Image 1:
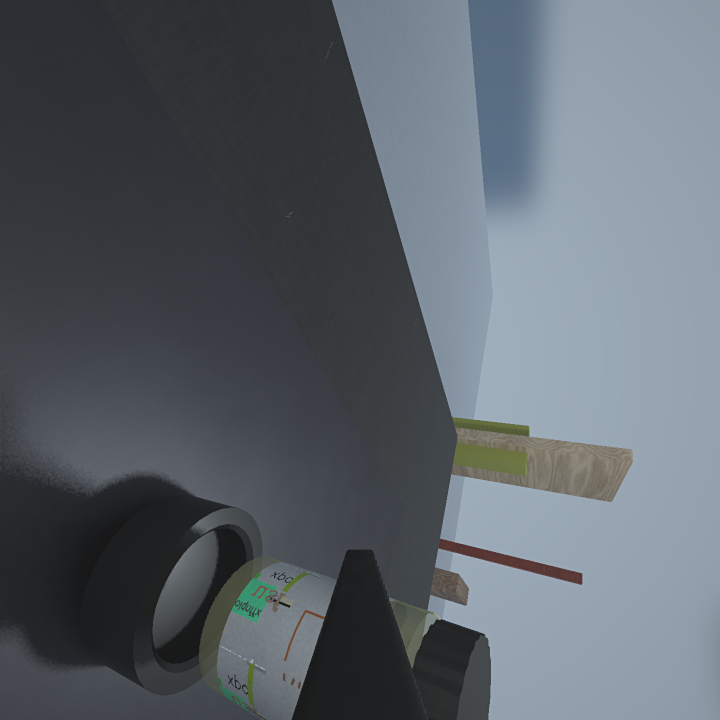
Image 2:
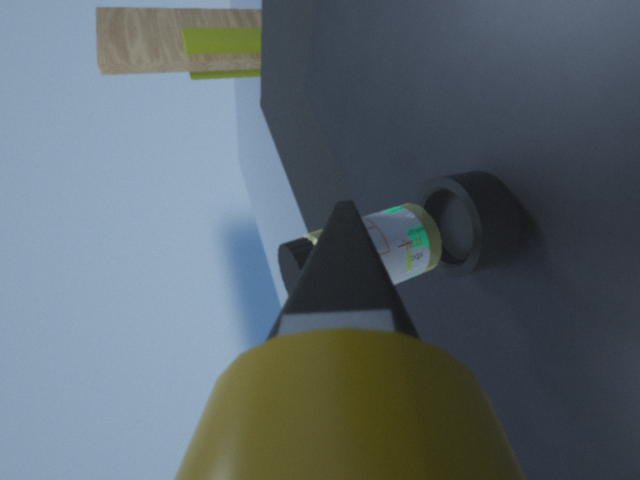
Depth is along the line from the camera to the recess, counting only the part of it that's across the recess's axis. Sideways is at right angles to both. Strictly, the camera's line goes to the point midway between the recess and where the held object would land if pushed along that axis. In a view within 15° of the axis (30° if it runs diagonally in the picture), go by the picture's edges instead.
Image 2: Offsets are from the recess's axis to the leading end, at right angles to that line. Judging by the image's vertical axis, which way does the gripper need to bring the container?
Up
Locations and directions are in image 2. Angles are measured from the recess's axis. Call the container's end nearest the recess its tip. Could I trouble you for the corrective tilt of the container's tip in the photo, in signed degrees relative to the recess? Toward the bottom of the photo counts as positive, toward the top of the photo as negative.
+6°
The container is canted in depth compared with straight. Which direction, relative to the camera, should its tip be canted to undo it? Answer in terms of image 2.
Toward the camera
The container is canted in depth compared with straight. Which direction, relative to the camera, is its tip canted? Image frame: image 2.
Away from the camera
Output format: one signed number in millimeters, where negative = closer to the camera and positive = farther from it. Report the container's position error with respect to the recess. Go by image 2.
-3.6
